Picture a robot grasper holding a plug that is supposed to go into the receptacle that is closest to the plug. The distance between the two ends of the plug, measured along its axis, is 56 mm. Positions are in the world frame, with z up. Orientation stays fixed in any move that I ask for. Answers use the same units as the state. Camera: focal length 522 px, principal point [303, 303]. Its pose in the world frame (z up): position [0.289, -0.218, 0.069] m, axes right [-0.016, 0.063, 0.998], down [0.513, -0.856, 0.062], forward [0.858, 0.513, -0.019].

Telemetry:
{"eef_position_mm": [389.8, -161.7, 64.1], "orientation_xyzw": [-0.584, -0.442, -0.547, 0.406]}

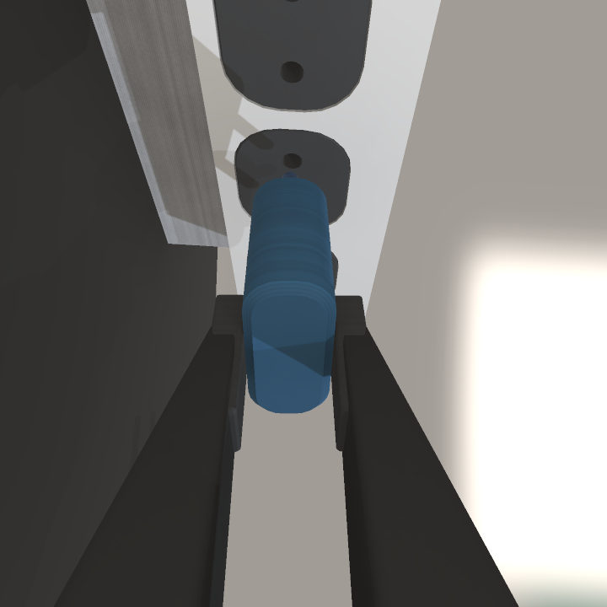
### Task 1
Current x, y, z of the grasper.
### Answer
[389.8, -161.7, 64.1]

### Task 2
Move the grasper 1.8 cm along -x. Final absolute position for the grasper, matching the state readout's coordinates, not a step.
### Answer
[371.8, -161.7, 64.1]

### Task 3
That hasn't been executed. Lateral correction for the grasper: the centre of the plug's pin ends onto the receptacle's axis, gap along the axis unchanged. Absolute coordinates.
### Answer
[391.0, -161.7, 64.0]
